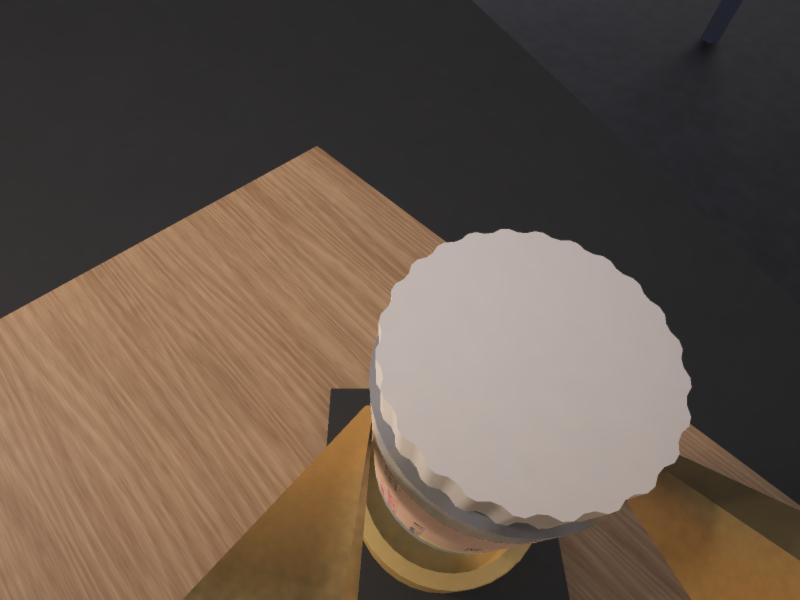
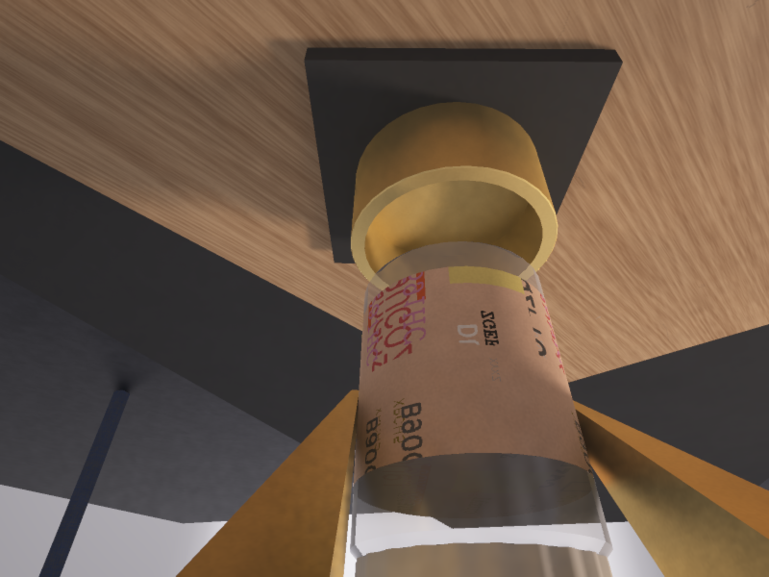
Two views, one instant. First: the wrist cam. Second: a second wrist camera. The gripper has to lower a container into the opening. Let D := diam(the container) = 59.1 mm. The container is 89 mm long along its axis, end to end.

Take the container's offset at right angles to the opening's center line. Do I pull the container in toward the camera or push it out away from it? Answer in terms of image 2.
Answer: Pull it in toward the camera, 1 mm.

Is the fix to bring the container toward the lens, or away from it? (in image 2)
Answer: Toward the lens, 1 mm.

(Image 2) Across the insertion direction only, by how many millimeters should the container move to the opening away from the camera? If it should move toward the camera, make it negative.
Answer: -1 mm

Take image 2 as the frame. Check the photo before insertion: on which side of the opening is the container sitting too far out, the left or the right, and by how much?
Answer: The left, 2 mm

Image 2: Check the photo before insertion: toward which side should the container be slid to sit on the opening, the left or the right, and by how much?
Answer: The right, 2 mm

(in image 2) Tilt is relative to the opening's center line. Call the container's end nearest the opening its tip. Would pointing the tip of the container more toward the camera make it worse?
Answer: No
